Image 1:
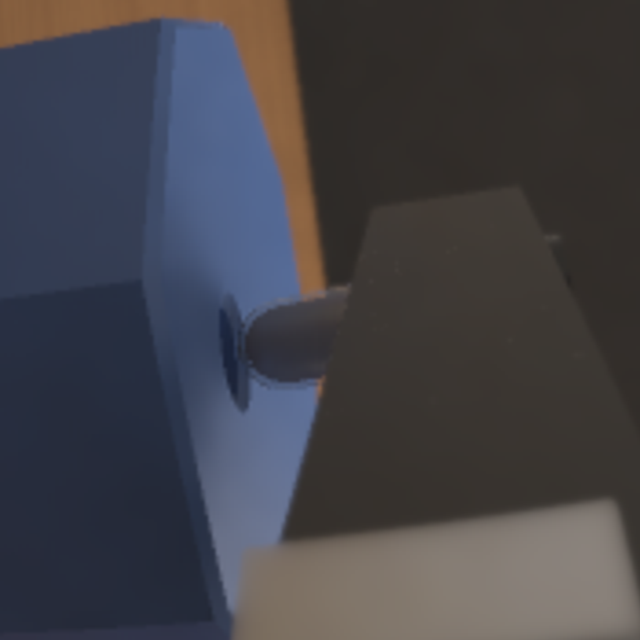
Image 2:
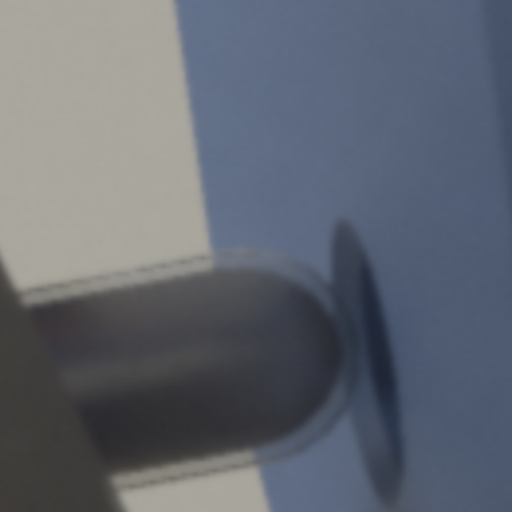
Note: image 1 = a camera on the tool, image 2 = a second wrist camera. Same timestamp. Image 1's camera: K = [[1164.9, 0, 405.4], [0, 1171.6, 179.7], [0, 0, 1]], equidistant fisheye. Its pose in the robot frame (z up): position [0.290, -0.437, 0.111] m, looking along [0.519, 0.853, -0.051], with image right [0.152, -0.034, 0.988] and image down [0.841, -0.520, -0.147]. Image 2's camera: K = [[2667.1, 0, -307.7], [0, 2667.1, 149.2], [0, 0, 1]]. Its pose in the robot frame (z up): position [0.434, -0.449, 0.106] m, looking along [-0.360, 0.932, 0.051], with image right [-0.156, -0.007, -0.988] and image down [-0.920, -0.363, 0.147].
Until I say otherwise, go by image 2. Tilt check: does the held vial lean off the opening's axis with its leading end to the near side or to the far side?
Near side
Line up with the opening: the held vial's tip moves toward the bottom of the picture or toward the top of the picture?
Down
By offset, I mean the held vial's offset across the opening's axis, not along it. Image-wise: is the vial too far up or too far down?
Too far up
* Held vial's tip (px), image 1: (240, 352)
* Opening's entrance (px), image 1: (235, 352)
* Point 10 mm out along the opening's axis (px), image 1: (320, 341)
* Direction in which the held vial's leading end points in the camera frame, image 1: [-0.98, 0.20, 0.08]
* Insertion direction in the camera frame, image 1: [-0.99, 0.15, 0.05]
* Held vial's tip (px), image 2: (353, 336)
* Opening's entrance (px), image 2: (365, 363)
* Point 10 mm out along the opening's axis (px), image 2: (160, 392)
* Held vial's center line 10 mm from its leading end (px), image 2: (151, 374)
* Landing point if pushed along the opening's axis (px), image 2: (358, 335)
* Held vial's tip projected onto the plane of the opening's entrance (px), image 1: (238, 352)
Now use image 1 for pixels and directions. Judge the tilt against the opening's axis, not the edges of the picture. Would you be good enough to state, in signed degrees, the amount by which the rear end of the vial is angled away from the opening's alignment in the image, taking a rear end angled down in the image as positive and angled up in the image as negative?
-3°
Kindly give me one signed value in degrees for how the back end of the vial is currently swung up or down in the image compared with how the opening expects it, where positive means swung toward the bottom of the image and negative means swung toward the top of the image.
-3°
